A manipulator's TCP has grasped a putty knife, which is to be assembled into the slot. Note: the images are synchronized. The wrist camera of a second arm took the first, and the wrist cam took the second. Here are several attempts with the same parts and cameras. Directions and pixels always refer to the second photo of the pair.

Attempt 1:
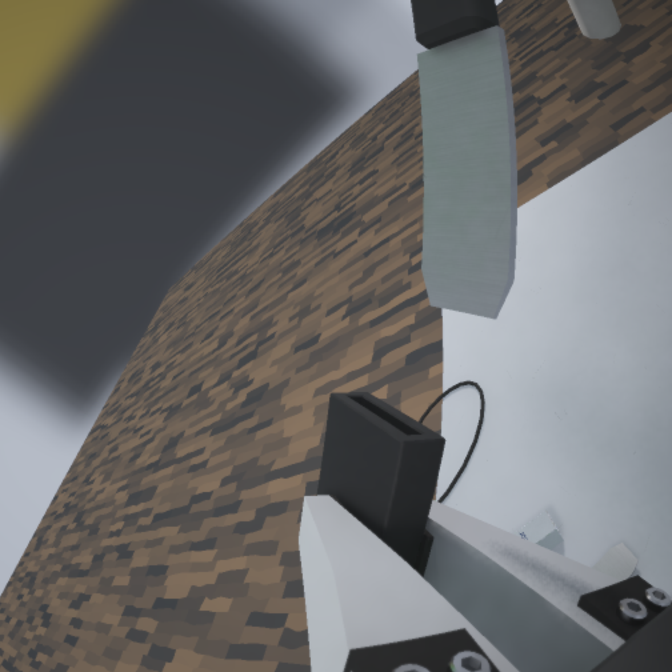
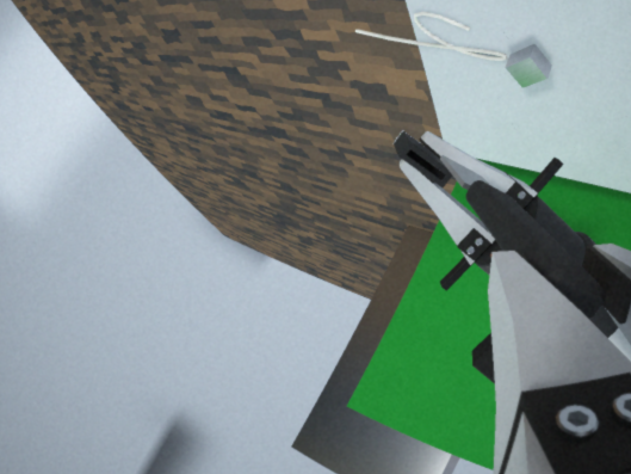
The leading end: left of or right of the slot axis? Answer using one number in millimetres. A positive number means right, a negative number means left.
13.6

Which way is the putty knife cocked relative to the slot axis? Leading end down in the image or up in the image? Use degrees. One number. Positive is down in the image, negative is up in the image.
0.0

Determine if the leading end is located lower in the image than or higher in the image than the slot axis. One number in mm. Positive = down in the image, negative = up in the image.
-6.3
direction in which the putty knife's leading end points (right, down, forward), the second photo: [-0.01, -0.23, 0.97]

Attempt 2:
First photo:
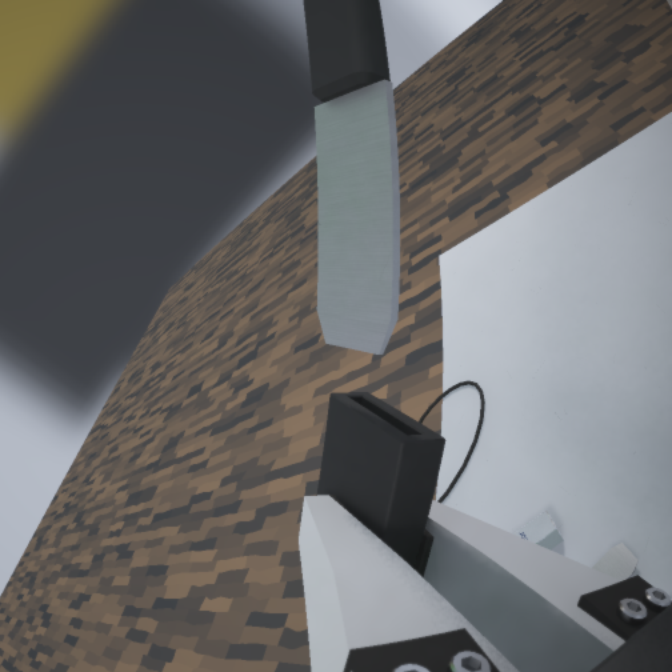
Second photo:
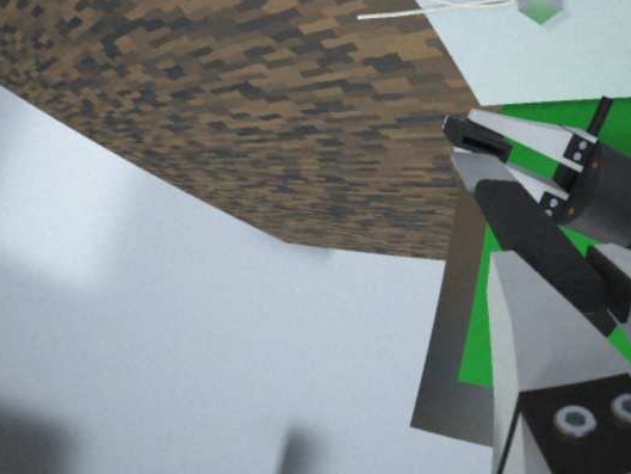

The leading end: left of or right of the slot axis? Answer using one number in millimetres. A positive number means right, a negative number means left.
-10.7

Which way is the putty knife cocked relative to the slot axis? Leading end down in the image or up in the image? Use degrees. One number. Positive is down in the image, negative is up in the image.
0.7

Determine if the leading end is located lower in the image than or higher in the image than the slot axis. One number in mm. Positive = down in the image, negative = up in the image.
1.0
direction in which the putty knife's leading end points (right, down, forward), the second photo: [0.04, -0.28, 0.96]

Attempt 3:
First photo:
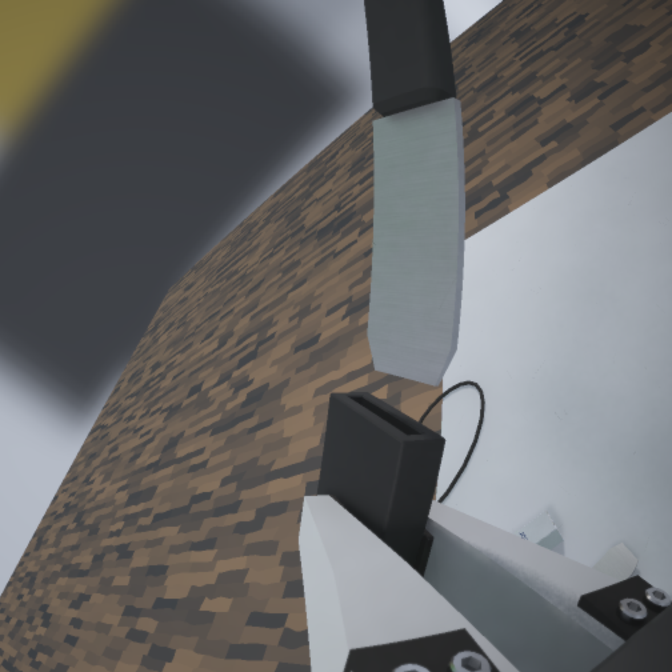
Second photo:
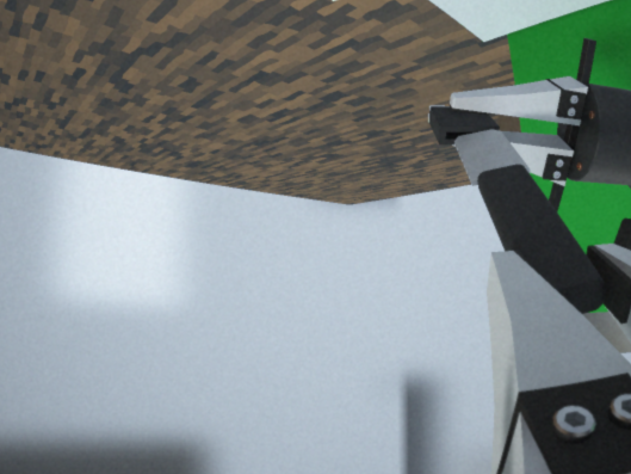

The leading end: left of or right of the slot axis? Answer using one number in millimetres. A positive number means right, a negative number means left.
0.9

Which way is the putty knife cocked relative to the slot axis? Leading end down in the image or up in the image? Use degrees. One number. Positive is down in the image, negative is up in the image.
2.4

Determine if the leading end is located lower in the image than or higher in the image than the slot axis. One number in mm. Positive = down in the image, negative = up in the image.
-4.1
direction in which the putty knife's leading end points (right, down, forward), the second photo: [0.05, -0.36, 0.93]

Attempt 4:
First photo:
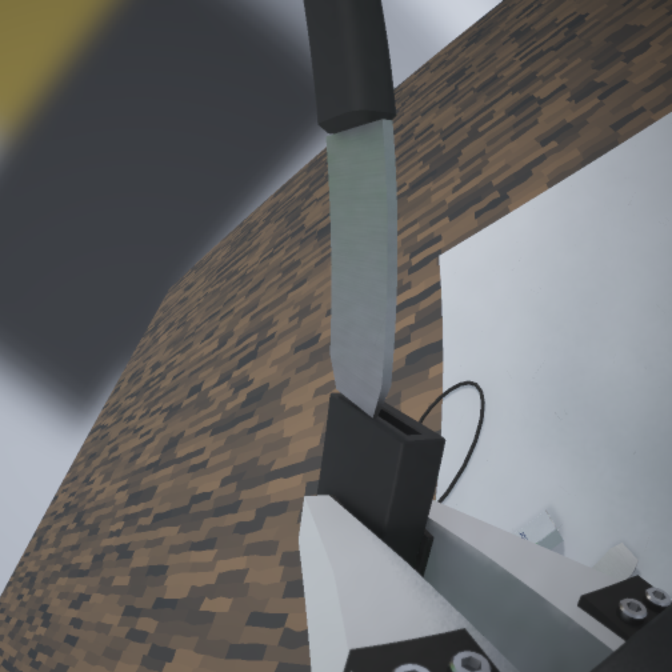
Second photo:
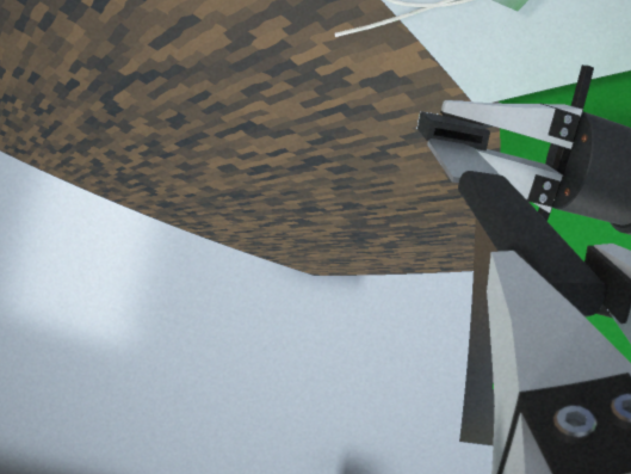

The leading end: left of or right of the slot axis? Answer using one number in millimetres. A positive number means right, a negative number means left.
-6.4

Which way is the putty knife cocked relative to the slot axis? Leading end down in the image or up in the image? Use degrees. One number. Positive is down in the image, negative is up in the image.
-5.5

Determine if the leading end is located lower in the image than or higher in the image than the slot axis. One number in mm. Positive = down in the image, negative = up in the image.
3.3
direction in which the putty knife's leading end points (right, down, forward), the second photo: [-0.06, -0.33, 0.94]

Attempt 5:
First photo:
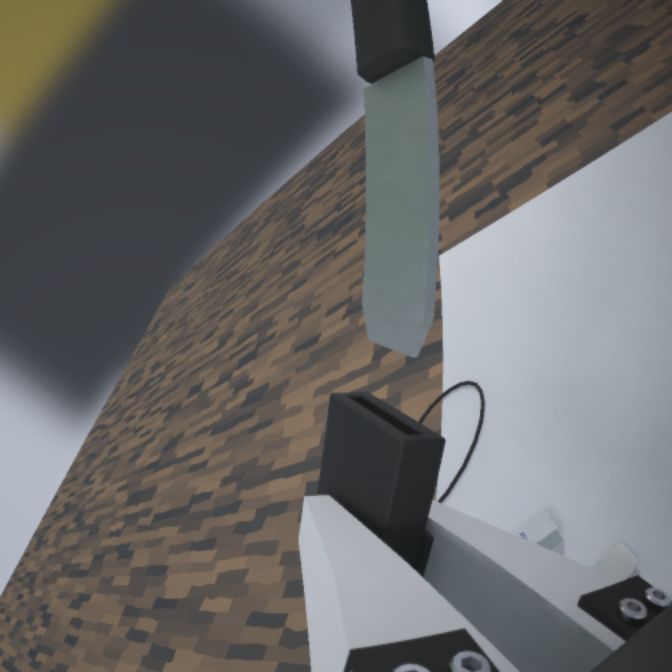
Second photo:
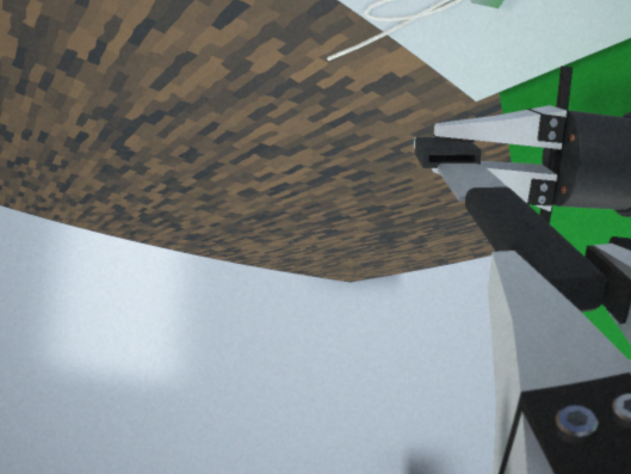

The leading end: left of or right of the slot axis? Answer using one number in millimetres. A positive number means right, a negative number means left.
0.0

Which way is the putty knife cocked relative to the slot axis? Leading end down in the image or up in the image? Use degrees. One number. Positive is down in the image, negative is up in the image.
0.0

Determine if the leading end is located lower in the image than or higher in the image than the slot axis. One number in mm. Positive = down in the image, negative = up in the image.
0.0
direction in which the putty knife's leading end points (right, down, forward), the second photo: [-0.02, -0.23, 0.97]
